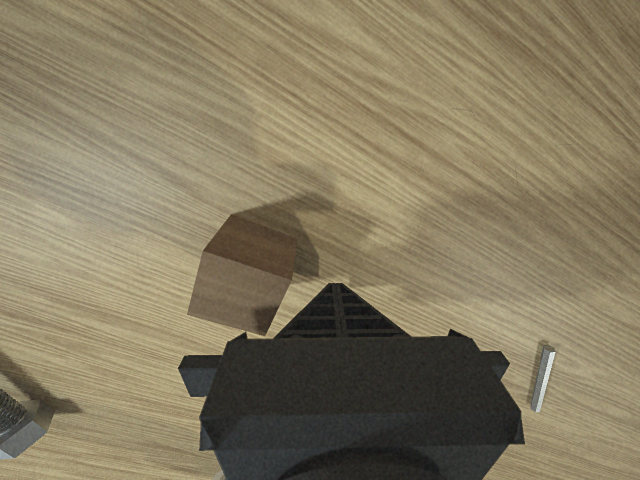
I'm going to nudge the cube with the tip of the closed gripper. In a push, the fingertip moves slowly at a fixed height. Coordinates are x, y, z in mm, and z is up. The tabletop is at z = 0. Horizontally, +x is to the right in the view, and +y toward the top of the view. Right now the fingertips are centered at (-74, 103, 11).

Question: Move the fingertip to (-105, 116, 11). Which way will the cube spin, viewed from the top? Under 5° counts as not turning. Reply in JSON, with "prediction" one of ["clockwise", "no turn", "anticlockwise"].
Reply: {"prediction": "no turn"}

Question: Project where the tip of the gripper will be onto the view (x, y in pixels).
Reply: (275, 273)

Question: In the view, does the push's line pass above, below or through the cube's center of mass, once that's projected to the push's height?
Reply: Through it
